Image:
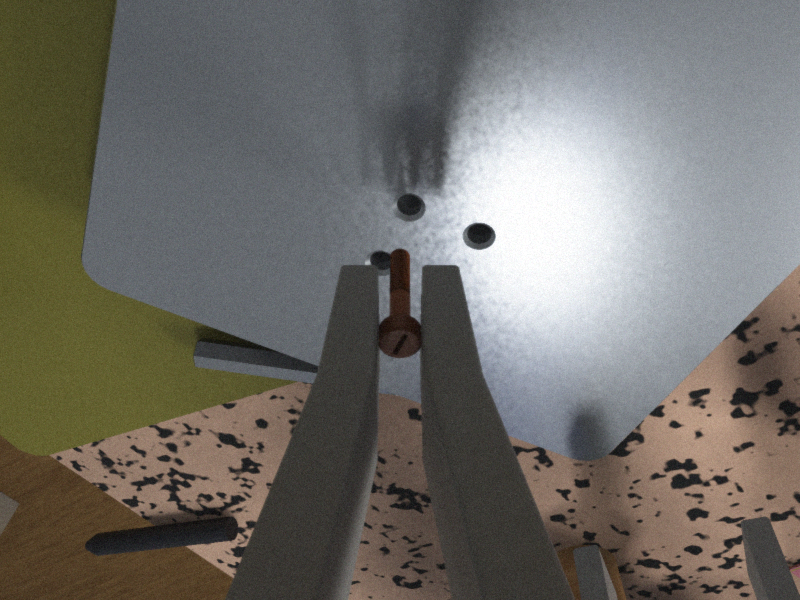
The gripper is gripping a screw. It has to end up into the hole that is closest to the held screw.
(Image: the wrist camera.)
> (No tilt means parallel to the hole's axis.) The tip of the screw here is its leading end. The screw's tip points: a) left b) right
a

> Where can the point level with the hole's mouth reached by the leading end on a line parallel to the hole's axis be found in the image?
[406, 223]

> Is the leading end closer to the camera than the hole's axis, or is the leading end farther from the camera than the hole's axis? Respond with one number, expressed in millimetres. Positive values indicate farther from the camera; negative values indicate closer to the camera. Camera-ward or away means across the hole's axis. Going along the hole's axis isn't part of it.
+4

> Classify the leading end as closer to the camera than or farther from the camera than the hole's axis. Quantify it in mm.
farther, 4 mm

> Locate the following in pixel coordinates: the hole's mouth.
[408, 207]

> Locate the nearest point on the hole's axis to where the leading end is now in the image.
[402, 239]

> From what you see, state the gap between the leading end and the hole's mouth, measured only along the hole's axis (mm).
12 mm

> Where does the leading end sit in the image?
[399, 255]

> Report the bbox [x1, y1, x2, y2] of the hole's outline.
[396, 196, 421, 217]

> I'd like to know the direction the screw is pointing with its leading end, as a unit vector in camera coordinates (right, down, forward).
[0.00, -0.66, 0.75]

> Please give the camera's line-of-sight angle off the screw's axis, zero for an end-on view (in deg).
38°

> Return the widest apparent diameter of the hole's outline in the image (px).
25 px

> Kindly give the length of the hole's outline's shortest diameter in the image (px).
21 px

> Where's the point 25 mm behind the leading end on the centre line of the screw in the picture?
[399, 344]

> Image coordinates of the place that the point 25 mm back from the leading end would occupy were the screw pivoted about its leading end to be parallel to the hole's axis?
[383, 341]

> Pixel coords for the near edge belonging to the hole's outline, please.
[410, 197]

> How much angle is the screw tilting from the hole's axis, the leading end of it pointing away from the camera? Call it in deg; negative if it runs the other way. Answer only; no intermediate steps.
0

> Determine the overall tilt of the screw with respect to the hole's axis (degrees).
7°
